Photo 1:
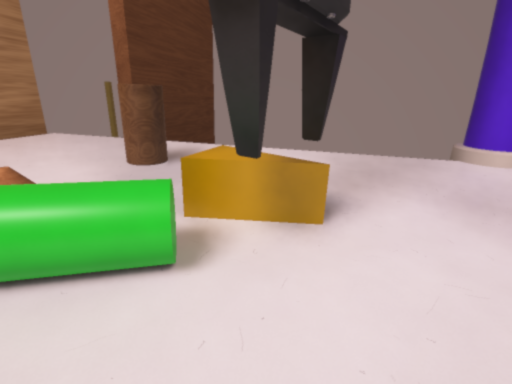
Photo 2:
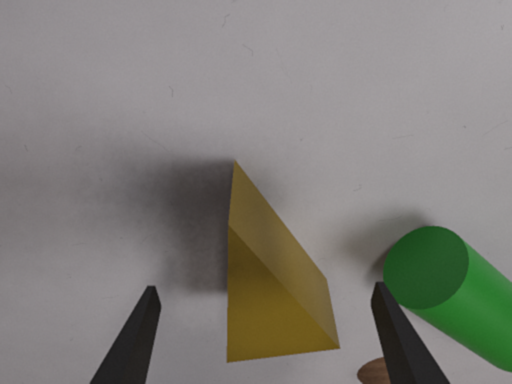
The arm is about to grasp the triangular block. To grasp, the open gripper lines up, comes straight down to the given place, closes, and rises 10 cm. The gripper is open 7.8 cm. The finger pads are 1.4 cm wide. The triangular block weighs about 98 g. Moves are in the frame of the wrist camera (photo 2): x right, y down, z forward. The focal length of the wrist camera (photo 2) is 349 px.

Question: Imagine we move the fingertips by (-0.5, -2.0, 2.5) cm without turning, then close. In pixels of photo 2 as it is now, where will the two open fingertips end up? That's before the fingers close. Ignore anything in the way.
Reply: (162, 231) and (342, 228)

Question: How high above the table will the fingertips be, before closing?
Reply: 1.9 cm

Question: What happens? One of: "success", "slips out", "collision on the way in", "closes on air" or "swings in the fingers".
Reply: success

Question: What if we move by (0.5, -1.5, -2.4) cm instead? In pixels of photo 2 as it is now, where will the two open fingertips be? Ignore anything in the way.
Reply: (151, 268) and (416, 263)

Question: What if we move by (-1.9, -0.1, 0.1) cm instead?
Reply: (108, 291) and (321, 288)

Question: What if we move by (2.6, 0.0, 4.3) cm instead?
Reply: (236, 269) and (397, 266)

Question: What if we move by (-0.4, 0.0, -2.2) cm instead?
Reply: (124, 316) and (384, 312)

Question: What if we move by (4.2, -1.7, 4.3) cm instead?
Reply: (268, 235) and (429, 232)

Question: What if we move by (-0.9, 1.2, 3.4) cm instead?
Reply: (158, 299) and (327, 296)

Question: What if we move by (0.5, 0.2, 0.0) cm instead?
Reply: (170, 299) and (385, 296)
